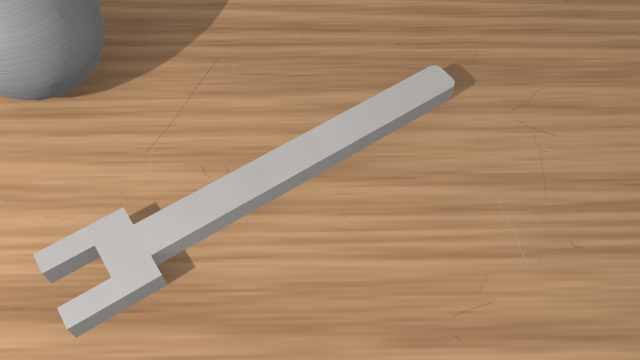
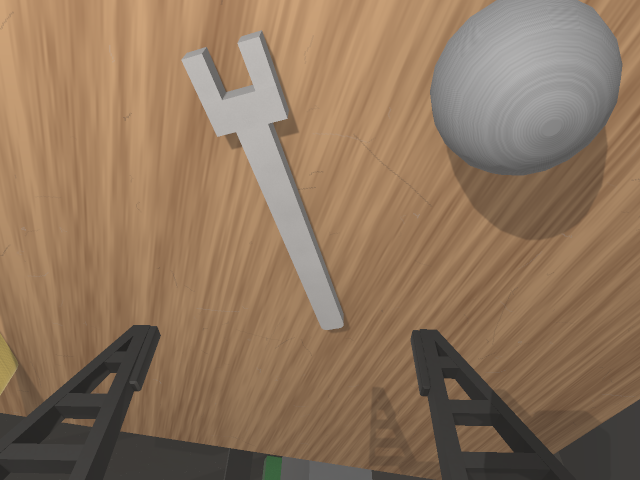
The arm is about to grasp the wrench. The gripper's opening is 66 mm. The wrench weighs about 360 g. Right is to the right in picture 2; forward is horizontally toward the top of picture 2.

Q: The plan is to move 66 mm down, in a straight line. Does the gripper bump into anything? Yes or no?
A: No

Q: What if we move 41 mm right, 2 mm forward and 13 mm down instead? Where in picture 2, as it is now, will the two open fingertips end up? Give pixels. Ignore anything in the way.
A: (318, 288) and (554, 292)

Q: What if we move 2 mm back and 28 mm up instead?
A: (123, 438) and (428, 443)

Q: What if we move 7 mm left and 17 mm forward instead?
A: (112, 283) and (390, 287)

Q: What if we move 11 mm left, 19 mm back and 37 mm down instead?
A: (171, 278) and (356, 281)

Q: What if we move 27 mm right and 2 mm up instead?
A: (259, 336) and (515, 340)

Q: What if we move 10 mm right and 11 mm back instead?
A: (204, 355) and (440, 359)
